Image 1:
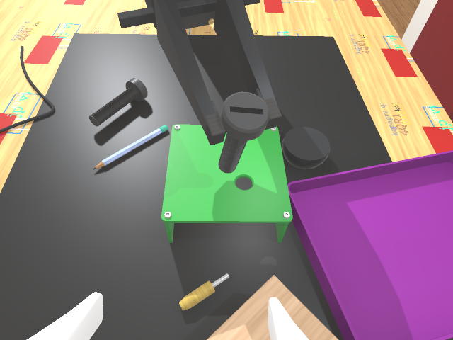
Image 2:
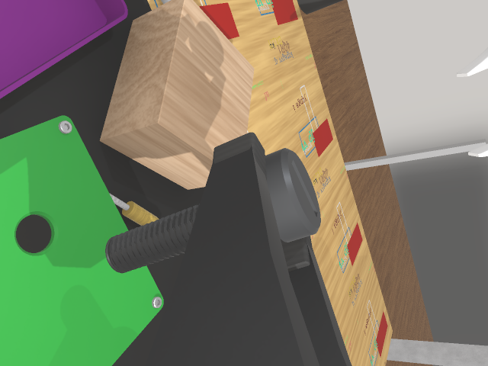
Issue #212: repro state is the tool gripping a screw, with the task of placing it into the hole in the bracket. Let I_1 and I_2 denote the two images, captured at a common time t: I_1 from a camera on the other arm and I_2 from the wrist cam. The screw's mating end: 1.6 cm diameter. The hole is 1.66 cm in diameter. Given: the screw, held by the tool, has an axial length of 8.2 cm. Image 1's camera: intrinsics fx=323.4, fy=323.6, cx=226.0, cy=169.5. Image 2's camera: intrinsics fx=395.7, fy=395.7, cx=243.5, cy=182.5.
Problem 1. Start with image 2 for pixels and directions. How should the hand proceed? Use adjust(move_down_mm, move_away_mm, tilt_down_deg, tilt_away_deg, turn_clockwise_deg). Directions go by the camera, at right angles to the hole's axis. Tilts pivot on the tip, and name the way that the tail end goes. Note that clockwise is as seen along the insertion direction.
adjust(-11.7, -14.6, 12, -10, 0)
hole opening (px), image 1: (244, 182)
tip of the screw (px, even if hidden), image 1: (227, 165)
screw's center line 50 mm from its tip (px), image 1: (237, 135)
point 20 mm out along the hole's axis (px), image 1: (245, 168)
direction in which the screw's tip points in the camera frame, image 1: [-0.14, 0.40, 0.90]
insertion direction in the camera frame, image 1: [-0.04, 0.62, 0.78]
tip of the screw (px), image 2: (118, 254)
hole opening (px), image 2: (37, 233)
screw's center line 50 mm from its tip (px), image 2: (223, 217)
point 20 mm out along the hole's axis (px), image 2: (64, 230)
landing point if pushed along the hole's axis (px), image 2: (69, 257)
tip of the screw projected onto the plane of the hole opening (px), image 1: (225, 188)

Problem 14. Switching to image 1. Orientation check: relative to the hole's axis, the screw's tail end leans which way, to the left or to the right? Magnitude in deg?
right, 8°

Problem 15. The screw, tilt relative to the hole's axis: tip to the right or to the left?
left

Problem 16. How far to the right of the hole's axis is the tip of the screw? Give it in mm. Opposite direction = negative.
-16.4

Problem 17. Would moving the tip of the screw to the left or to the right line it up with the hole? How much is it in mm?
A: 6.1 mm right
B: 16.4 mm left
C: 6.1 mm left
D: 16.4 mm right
D
